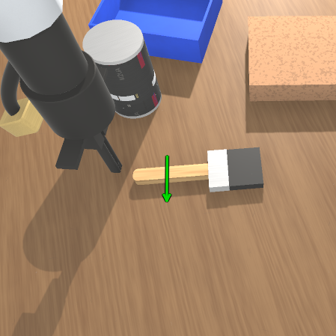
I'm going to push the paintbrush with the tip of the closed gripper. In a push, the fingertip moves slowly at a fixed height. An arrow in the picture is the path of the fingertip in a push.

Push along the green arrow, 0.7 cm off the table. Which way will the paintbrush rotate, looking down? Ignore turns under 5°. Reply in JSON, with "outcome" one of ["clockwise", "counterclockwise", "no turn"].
{"outcome": "counterclockwise"}
